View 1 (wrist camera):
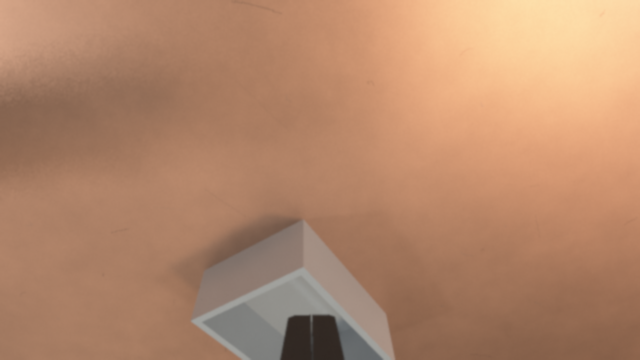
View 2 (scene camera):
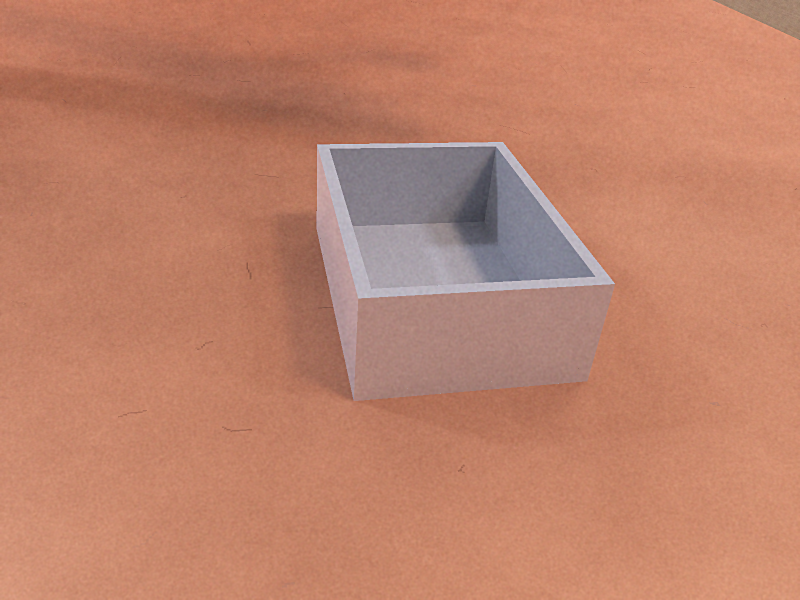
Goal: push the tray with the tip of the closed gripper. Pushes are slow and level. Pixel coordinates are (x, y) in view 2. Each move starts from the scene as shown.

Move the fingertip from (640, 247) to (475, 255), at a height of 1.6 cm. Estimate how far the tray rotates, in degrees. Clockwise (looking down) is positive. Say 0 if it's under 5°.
0

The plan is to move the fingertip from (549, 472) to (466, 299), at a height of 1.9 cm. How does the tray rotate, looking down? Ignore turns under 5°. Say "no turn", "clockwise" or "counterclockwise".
no turn

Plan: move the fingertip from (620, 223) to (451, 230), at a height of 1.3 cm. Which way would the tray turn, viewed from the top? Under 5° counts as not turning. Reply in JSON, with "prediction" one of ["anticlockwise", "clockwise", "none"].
{"prediction": "anticlockwise"}

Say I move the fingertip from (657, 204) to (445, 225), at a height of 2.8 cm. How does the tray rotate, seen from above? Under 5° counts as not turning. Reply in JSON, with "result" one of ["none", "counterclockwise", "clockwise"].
{"result": "none"}

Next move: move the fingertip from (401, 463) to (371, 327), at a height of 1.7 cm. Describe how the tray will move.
It slides, and turns clockwise by about 10° (seen from above).

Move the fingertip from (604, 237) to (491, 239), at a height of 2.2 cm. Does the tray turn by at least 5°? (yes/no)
no

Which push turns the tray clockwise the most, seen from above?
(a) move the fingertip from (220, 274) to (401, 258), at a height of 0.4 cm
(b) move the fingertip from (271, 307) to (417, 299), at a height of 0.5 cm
(a)

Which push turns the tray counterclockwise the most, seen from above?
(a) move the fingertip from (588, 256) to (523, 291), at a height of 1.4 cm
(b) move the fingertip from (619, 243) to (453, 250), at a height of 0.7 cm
(b)
